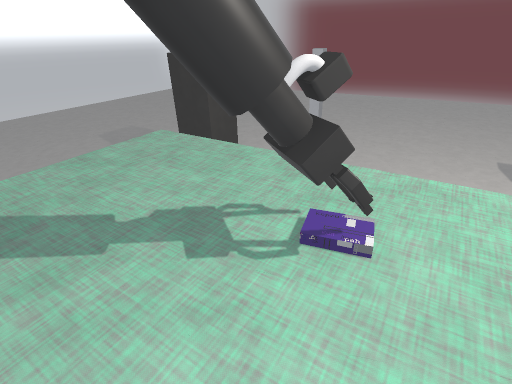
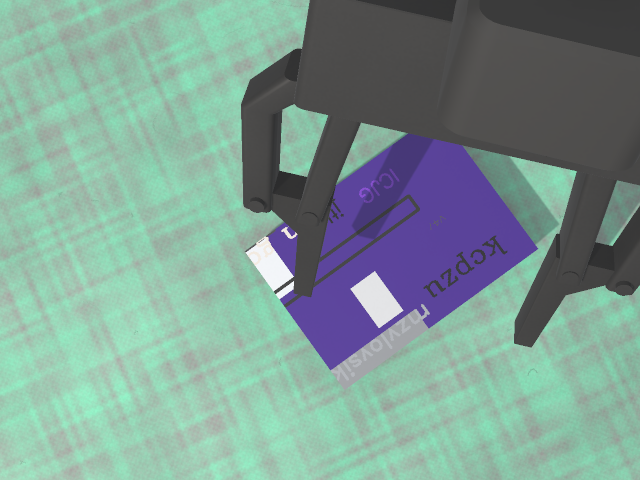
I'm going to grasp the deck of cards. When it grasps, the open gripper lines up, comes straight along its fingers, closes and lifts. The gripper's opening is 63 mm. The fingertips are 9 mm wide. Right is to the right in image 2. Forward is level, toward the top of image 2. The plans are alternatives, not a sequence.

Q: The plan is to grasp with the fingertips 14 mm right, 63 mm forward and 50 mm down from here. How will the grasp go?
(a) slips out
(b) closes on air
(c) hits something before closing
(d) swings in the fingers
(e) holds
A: c

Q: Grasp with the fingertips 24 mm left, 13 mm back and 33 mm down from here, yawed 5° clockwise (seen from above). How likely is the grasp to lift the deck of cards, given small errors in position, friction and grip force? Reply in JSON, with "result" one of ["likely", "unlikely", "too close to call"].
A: {"result": "unlikely"}

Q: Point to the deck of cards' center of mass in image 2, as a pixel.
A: (389, 251)

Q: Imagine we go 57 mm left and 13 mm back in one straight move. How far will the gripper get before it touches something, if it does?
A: All the way

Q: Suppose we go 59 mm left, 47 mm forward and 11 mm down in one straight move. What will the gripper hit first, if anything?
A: Nothing

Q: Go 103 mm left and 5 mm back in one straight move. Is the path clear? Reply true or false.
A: true
